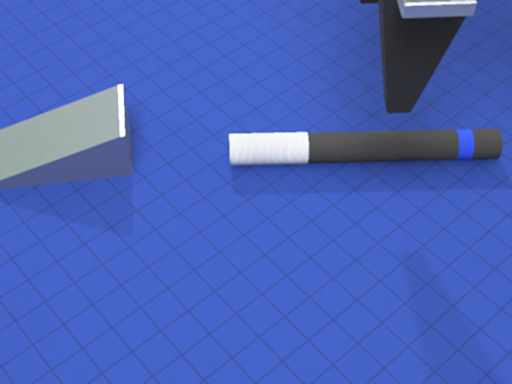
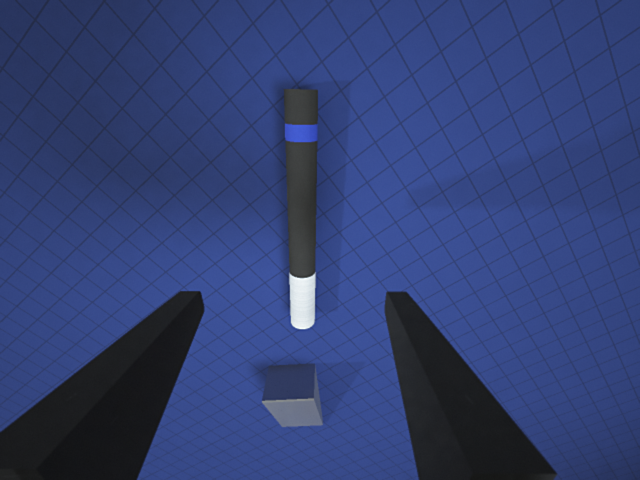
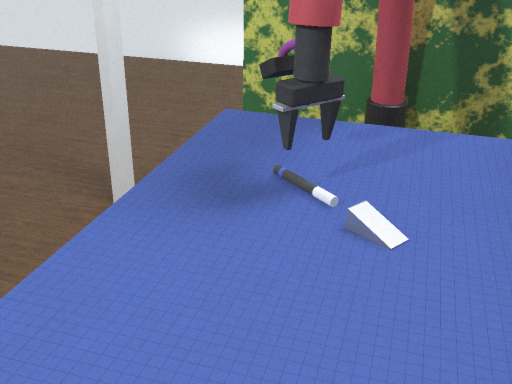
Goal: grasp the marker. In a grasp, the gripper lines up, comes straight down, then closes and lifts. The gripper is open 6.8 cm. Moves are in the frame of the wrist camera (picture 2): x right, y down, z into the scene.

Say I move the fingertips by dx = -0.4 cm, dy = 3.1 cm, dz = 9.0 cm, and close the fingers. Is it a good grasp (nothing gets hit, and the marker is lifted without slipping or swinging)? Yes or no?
Yes

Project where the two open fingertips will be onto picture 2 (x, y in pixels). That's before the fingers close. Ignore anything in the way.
[249, 317] and [349, 318]

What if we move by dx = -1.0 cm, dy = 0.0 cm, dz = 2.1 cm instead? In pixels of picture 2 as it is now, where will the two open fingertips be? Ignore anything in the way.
[198, 290] and [350, 290]

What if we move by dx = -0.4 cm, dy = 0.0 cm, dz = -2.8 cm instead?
[145, 321] and [392, 322]

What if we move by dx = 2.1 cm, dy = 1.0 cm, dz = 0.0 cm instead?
[259, 326] and [441, 326]

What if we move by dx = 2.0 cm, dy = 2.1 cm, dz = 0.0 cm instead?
[256, 354] and [439, 355]
